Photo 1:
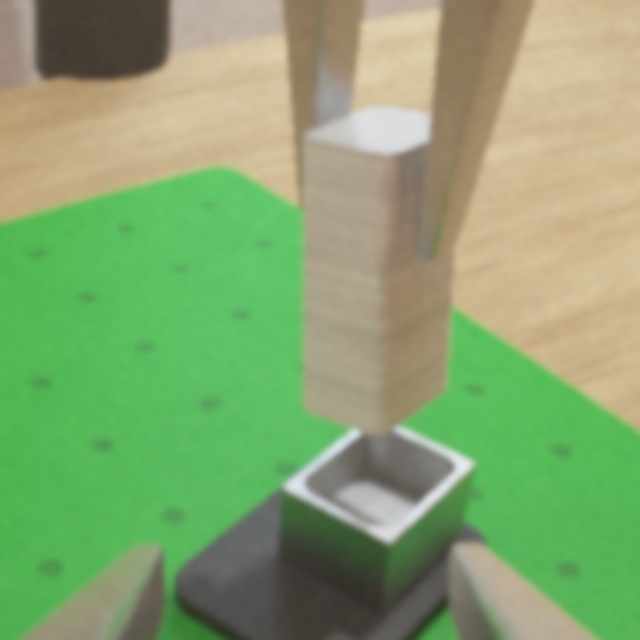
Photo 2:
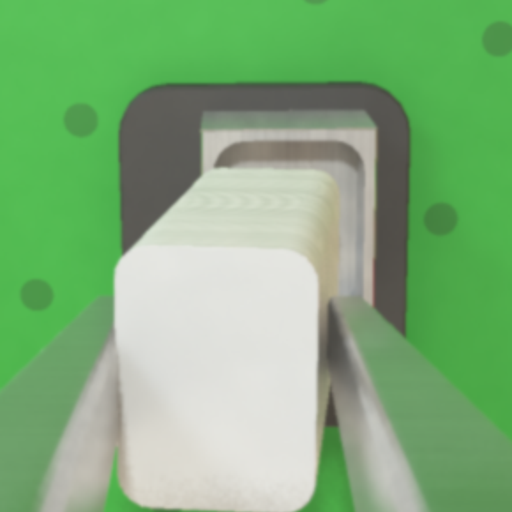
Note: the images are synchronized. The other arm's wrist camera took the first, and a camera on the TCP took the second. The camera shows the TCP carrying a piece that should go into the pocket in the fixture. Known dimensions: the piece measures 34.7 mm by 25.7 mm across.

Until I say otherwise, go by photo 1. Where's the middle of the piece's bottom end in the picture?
(376, 396)
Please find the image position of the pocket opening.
(381, 474)
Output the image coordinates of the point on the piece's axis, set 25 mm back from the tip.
(379, 308)
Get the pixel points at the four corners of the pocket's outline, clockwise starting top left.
(293, 485), (375, 420), (465, 463), (388, 534)
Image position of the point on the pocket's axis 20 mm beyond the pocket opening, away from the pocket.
(389, 413)
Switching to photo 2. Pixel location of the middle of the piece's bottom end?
(266, 264)
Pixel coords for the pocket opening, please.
(288, 237)
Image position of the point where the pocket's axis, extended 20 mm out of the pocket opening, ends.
(293, 263)
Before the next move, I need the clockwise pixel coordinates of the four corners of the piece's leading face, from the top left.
(196, 167), (340, 170), (336, 360), (196, 355)
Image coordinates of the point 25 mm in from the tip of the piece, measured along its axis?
(252, 296)
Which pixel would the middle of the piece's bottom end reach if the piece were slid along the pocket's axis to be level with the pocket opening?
(263, 235)
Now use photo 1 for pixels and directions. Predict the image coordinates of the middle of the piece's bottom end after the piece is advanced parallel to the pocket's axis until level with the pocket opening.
(367, 465)
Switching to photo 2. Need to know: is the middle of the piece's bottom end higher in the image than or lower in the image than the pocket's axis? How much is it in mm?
1 mm higher
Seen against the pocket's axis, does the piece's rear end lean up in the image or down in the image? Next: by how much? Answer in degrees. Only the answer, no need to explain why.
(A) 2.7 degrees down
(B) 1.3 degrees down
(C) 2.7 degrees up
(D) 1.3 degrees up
C
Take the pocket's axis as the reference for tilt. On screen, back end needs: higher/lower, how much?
Lower, 2.7°
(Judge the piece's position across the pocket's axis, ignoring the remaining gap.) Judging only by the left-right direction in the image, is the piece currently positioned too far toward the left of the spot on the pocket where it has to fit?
Yes
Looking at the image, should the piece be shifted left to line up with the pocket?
No
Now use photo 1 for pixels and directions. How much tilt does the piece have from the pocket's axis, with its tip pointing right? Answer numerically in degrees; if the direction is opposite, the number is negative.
4.6
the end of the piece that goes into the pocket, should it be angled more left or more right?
left
